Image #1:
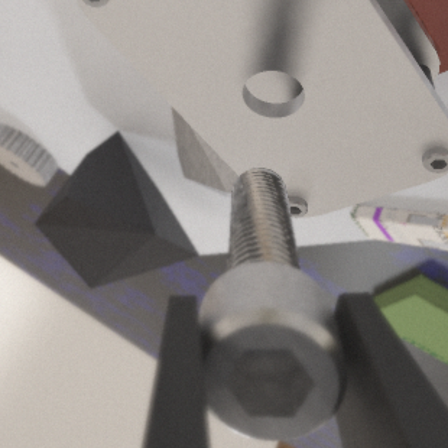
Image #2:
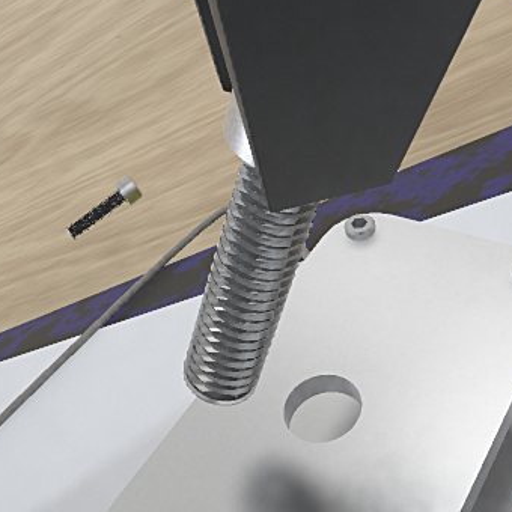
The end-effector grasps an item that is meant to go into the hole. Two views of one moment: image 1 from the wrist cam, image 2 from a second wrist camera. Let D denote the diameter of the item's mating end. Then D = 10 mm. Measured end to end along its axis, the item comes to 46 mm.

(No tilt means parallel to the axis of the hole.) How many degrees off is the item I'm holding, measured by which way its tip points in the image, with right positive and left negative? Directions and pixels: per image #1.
-4°
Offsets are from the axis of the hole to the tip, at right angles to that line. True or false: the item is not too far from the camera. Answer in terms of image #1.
False
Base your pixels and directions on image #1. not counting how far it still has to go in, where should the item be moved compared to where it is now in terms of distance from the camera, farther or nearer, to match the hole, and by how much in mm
nearer, 11.8 mm
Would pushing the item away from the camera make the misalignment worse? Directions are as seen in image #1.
Yes
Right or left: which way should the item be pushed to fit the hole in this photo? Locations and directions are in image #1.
It should be pushed to the right.
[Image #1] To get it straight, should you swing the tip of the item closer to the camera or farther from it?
closer
